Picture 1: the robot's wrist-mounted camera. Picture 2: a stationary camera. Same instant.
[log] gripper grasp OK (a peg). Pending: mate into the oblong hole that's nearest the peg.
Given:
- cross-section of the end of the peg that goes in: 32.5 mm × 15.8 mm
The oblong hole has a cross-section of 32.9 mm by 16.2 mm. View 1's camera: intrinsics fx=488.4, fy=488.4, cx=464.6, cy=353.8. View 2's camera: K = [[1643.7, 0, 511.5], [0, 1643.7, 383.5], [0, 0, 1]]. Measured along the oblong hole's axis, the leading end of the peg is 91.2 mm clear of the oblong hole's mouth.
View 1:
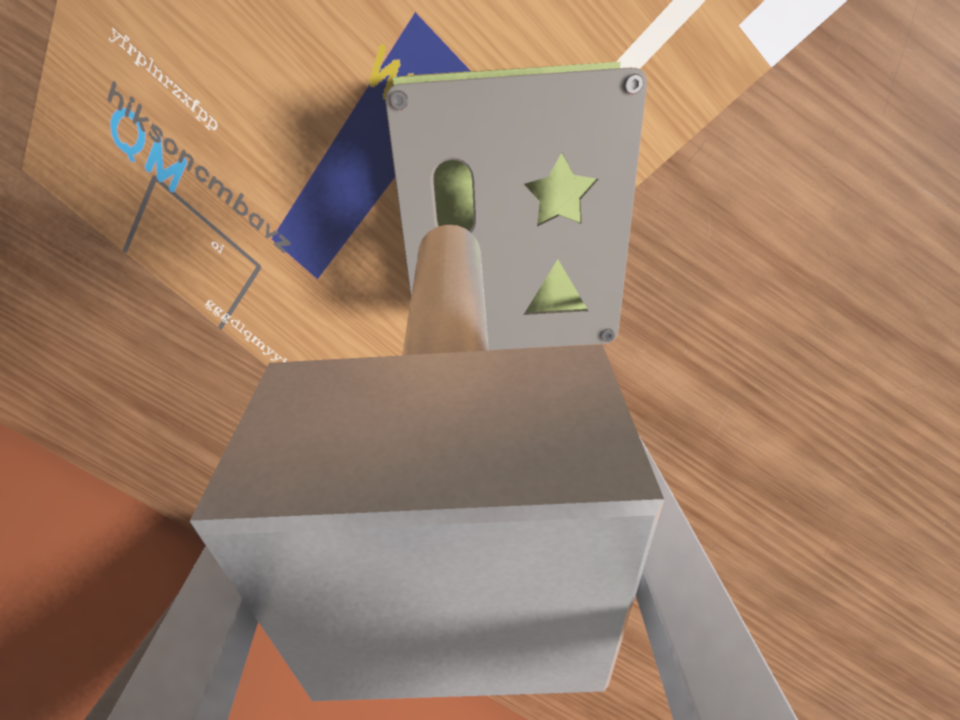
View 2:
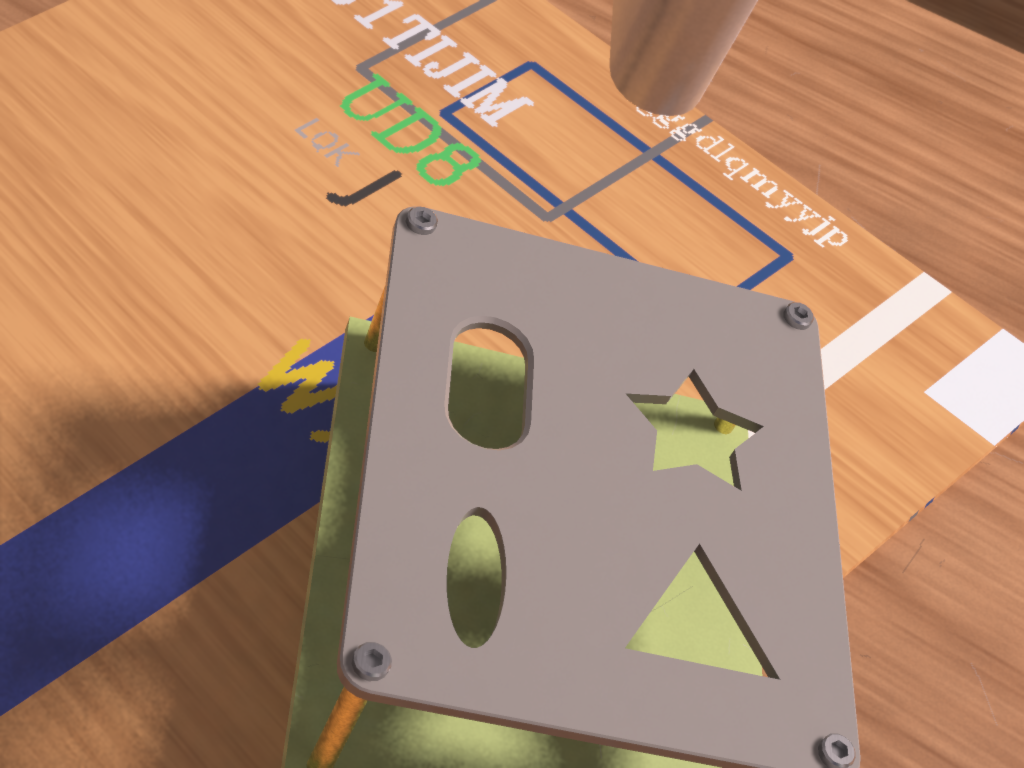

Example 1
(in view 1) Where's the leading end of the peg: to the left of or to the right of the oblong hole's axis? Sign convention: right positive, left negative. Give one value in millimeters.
1
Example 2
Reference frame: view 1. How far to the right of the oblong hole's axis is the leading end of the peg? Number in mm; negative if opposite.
1
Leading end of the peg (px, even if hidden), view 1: [452, 282]
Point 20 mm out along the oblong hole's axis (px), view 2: [519, 319]
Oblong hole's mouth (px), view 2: [490, 380]
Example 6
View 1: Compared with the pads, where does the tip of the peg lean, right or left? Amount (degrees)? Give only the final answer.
0 degrees
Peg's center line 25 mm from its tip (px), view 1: [450, 336]
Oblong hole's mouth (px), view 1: [453, 201]
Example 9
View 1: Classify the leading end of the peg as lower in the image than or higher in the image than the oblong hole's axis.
Higher
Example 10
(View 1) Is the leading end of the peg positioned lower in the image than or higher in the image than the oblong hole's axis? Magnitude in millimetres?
1 mm higher
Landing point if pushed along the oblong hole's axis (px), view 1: [455, 198]
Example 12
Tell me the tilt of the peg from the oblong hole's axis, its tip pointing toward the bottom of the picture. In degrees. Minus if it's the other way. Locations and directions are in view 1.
-6
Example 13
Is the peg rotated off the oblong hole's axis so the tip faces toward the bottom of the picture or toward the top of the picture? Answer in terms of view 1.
Up
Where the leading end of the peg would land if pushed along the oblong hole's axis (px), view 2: [493, 377]
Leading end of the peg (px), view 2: [655, 43]
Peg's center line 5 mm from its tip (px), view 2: [666, 22]
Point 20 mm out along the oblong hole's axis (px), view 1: [453, 213]
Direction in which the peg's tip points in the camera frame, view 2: [-0.29, 0.51, 0.81]
